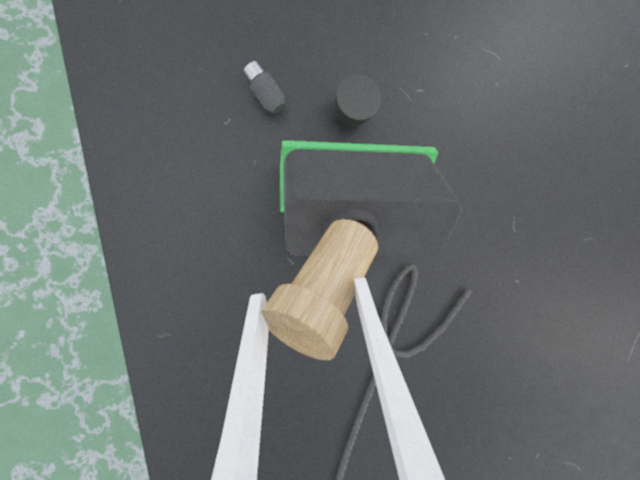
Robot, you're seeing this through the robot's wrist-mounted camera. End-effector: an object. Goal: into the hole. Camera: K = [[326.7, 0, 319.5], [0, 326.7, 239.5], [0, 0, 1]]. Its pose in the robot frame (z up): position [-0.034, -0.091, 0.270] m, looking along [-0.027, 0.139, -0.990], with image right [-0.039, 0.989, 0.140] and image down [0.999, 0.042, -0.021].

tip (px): (354, 236)
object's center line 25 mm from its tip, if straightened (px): (364, 274)
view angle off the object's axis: 53°
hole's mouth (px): (352, 238)
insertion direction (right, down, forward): [-0.10, -0.69, 0.72]
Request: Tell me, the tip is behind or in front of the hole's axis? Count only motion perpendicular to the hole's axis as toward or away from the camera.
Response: in front
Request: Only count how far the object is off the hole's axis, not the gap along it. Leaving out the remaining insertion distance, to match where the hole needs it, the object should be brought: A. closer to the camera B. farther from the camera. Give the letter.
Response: B
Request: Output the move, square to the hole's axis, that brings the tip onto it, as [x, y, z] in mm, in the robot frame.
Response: [9.0, 4.1, -9.0]
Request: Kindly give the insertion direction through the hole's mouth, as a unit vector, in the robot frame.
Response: [-0.70, -0.03, -0.71]
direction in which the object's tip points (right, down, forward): [0.46, -0.69, 0.56]
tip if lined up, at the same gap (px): (357, 254)
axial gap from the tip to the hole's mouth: 12.8 mm
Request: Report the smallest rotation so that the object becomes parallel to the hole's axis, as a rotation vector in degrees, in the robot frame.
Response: [-23, -11, 23]
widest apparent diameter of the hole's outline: 48 px
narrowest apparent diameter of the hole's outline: 34 px
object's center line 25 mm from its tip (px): (332, 273)
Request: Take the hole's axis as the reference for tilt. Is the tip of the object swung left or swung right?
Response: It's swung right.
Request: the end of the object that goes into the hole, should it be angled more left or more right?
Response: left
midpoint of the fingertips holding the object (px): (310, 293)
